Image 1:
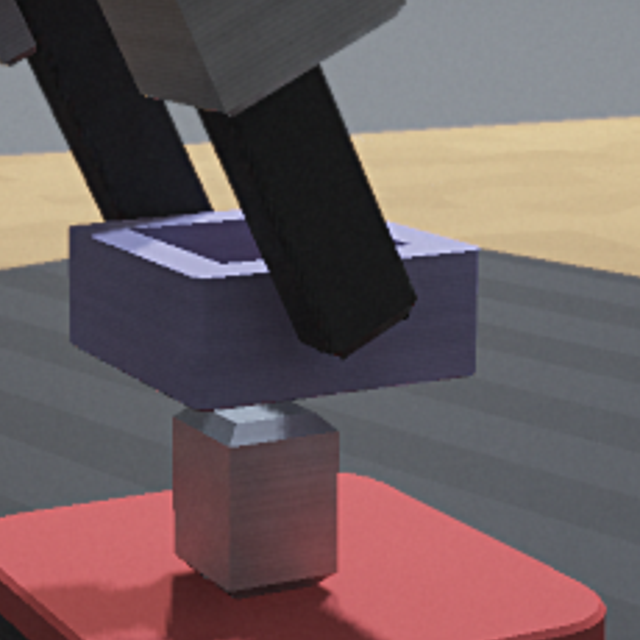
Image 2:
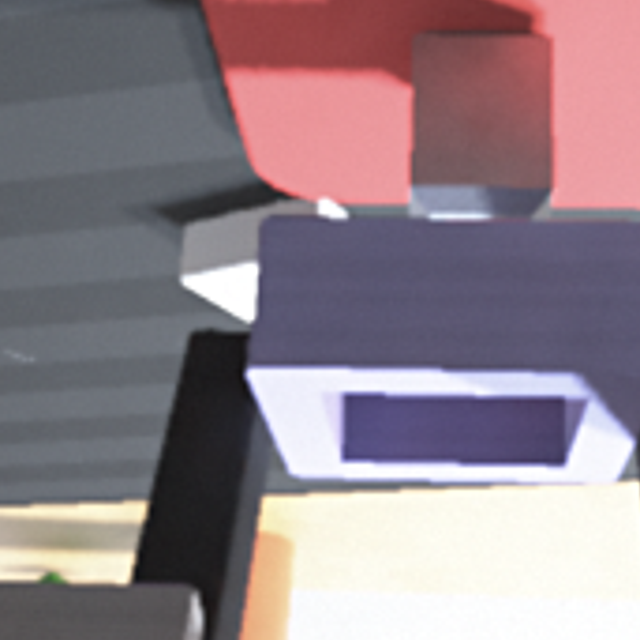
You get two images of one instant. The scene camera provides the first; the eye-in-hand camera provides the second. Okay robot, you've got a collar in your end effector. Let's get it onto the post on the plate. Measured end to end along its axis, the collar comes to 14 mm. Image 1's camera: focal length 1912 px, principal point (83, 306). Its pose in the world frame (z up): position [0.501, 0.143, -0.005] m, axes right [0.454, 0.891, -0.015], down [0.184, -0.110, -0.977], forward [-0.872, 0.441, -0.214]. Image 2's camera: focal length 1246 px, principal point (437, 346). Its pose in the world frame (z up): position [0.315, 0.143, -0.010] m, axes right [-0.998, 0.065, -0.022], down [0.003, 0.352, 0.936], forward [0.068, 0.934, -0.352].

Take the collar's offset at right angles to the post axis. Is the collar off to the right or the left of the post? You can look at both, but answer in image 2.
It's off to the left.
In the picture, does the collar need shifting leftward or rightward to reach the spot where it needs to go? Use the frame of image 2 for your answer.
It needs shifting rightward.
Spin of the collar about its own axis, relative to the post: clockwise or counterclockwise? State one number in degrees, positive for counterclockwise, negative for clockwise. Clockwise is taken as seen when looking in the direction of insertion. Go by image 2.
0.0
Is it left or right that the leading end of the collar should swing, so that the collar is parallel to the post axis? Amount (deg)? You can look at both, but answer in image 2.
Left, 0.1°
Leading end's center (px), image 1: (265, 358)
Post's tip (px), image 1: (254, 407)
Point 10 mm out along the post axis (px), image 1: (255, 322)
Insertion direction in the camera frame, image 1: [0.02, 0.98, 0.21]
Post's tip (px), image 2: (479, 237)
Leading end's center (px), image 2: (456, 295)
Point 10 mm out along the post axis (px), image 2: (478, 331)
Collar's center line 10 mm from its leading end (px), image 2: (454, 391)
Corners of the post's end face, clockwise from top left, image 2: (428, 214), (533, 215), (527, 260), (429, 258)
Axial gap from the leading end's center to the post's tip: 6.2 mm
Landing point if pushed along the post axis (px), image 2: (457, 238)
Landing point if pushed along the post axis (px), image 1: (264, 411)
